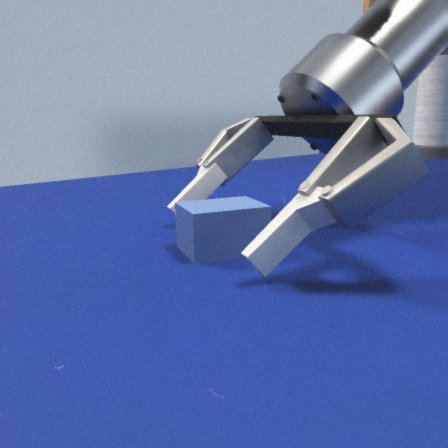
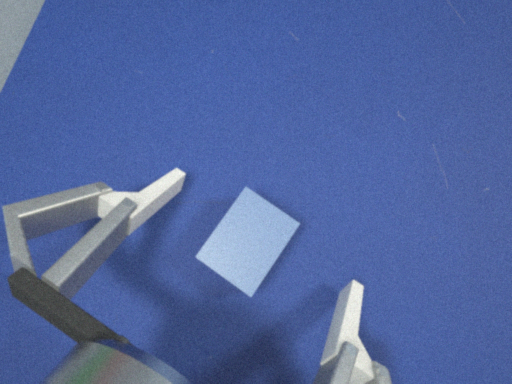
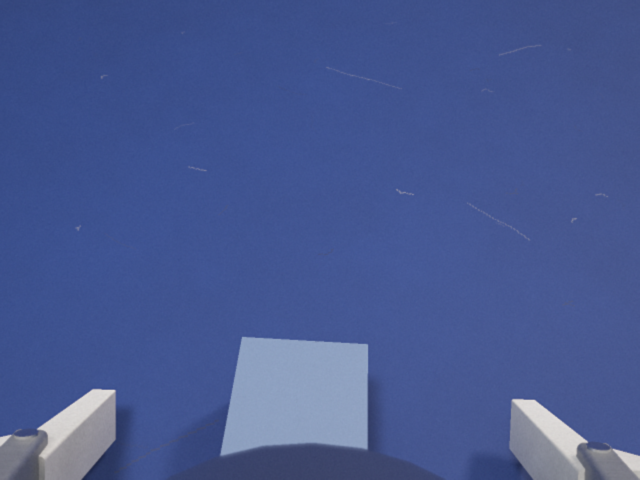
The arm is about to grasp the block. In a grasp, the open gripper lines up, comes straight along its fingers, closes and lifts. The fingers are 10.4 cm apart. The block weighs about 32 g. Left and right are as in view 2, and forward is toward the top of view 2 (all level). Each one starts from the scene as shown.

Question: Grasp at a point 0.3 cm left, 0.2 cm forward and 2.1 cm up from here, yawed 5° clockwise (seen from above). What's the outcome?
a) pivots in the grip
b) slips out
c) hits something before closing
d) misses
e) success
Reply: b

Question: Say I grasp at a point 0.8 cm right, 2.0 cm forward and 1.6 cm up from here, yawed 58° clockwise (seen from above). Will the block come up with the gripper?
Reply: No.

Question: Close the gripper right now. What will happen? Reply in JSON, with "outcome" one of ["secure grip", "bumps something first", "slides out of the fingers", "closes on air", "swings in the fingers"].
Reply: {"outcome": "secure grip"}

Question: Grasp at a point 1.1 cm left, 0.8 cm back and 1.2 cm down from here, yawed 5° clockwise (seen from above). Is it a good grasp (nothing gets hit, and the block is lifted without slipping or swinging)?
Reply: No

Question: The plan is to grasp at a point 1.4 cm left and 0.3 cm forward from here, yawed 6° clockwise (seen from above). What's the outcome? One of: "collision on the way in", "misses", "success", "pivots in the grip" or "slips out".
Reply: success

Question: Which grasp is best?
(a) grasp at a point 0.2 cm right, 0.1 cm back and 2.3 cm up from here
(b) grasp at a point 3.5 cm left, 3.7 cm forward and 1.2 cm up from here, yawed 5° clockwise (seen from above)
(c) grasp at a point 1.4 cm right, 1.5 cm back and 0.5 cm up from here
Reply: (c)

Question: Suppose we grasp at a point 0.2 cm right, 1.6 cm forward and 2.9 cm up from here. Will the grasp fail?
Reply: Yes

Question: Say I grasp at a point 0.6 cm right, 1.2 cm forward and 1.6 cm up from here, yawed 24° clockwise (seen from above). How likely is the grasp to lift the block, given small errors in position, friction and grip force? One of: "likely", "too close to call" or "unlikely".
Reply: too close to call
